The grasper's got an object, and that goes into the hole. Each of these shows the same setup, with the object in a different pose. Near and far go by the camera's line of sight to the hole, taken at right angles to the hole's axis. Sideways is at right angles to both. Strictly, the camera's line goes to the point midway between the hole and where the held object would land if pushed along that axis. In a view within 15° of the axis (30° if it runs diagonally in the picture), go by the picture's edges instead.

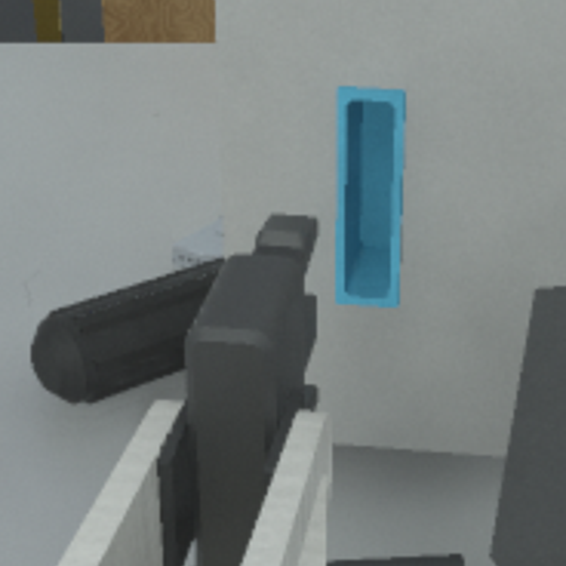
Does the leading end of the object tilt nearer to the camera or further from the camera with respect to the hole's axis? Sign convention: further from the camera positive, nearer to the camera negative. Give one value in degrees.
0
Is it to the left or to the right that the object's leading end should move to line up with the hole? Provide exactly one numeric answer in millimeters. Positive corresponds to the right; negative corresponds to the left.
4.4
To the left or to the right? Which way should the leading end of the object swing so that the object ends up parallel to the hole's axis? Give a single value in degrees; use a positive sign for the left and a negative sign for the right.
0
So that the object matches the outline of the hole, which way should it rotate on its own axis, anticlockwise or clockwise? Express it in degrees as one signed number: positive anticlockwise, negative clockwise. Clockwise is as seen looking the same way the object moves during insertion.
0
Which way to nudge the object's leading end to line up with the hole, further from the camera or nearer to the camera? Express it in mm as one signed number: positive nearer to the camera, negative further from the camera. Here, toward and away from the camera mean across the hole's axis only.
4.9

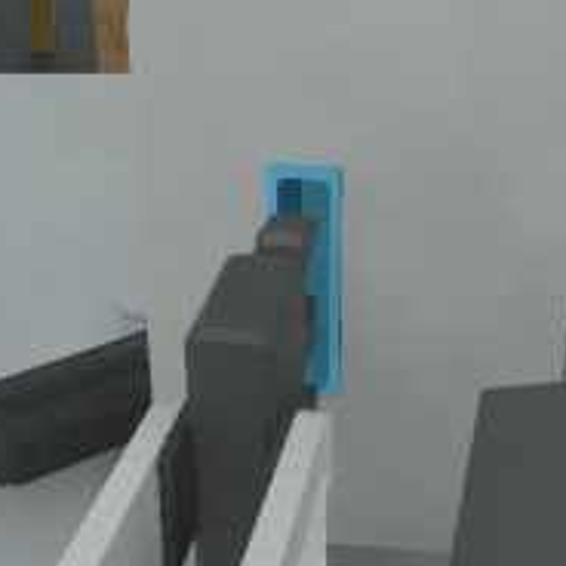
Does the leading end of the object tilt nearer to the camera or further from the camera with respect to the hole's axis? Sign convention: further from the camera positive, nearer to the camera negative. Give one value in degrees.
0
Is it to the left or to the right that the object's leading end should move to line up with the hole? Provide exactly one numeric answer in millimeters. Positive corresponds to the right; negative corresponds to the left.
0.0
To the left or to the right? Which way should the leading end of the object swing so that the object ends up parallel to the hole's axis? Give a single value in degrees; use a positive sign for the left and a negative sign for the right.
0
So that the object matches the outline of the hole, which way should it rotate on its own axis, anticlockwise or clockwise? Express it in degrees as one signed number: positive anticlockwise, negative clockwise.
0
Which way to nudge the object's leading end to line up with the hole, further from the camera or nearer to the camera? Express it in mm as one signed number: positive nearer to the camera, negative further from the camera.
0.0
